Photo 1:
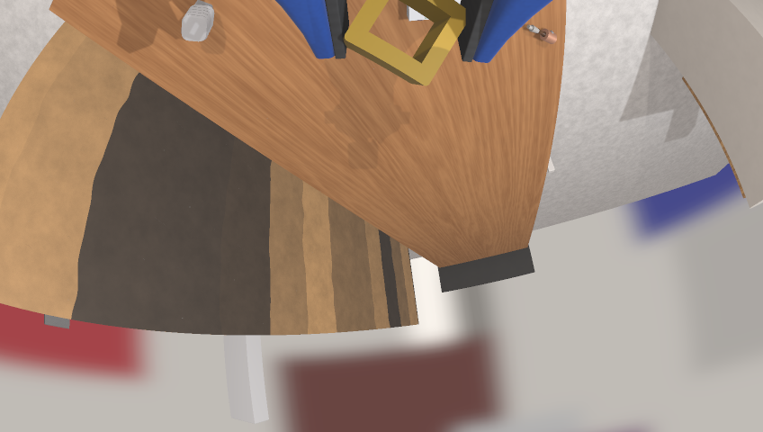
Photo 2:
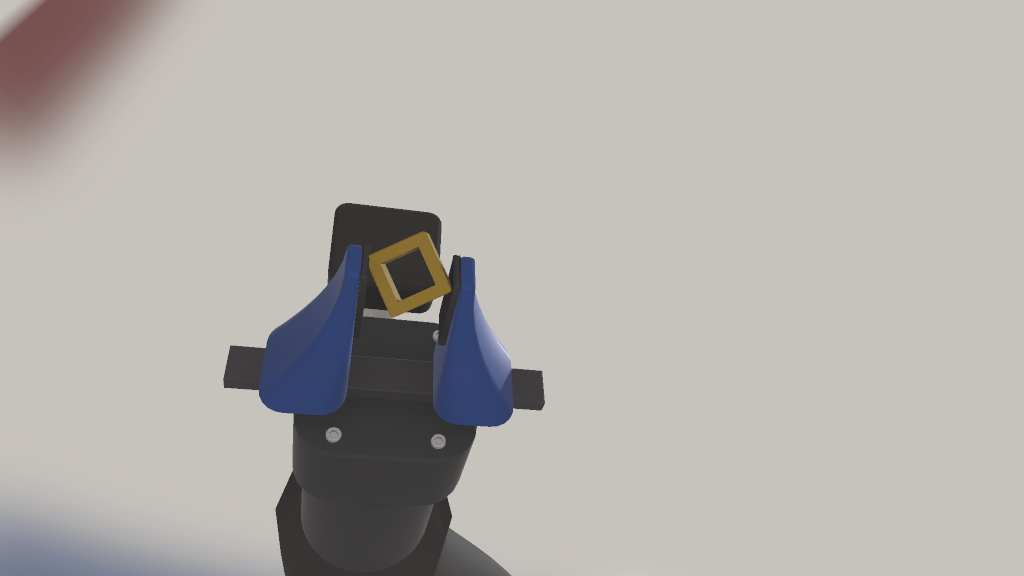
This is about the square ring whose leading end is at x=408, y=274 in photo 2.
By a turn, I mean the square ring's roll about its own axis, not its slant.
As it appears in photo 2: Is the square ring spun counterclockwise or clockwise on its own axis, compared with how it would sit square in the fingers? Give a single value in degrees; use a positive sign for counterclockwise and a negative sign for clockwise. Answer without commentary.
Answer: 30

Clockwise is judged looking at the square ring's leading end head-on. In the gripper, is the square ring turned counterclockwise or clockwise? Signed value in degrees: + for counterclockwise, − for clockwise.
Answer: 30

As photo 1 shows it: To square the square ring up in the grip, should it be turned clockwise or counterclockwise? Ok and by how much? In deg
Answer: Counterclockwise, 30°

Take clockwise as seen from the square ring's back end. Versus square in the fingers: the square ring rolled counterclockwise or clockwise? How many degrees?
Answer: Clockwise, 30°
